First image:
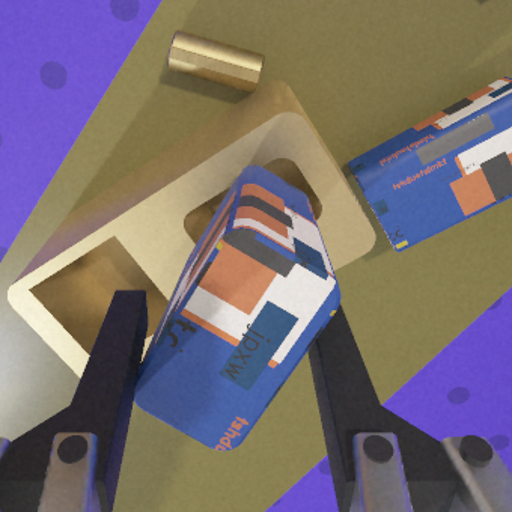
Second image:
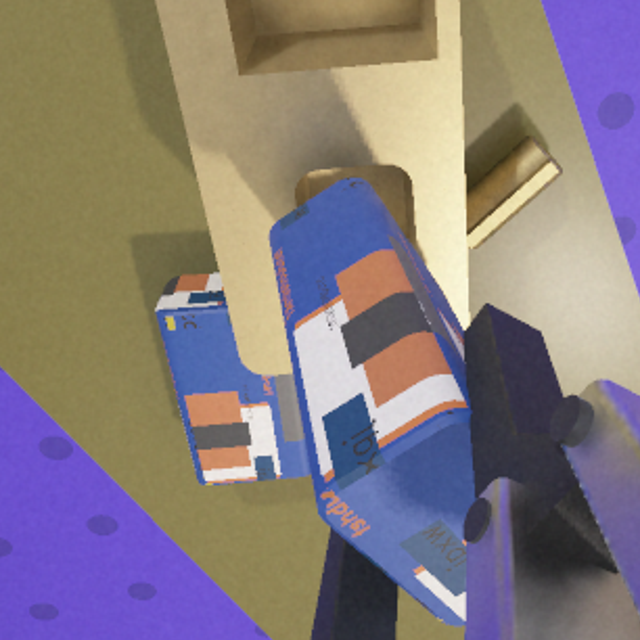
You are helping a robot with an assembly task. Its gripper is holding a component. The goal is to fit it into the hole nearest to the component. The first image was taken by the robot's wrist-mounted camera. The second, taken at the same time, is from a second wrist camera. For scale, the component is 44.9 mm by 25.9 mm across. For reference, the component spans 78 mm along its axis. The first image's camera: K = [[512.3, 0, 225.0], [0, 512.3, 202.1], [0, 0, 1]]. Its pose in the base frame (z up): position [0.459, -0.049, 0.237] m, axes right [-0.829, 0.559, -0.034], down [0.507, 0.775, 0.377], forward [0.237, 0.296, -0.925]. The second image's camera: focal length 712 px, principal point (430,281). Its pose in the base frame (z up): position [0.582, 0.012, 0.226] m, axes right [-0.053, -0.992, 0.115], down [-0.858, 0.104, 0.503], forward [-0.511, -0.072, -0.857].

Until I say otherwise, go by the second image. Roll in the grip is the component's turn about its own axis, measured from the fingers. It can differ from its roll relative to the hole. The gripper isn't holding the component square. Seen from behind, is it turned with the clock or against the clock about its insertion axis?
It's turned with the clock.
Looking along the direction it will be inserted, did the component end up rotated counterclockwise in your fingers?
No
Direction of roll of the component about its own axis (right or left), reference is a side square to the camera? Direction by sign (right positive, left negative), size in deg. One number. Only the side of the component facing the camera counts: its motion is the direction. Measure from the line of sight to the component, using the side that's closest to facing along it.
-14
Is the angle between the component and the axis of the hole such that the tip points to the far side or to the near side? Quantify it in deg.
2° to the near side
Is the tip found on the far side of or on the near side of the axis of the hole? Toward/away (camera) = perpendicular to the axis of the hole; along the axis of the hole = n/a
Near side
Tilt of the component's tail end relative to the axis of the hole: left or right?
Right
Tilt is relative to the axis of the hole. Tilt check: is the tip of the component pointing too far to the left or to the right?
left
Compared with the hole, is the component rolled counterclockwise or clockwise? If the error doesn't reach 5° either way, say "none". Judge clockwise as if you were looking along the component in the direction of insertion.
Counterclockwise
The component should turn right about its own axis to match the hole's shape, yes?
Yes
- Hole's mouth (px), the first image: (252,217)
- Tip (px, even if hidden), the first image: (246,233)
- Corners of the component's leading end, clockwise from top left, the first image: (249,162), (311,199), (244,300), (185,266)
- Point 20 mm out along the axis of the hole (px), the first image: (252,241)
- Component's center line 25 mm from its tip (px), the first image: (243,258)
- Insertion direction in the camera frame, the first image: [0.03, -0.38, 0.93]
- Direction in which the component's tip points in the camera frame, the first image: [0.08, -0.23, 0.97]
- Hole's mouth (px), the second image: (361,255)
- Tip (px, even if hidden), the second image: (361,268)
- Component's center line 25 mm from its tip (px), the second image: (384,329)
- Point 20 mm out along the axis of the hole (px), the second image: (364,297)
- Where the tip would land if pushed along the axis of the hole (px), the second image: (360,247)
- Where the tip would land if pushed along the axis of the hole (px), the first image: (246,220)
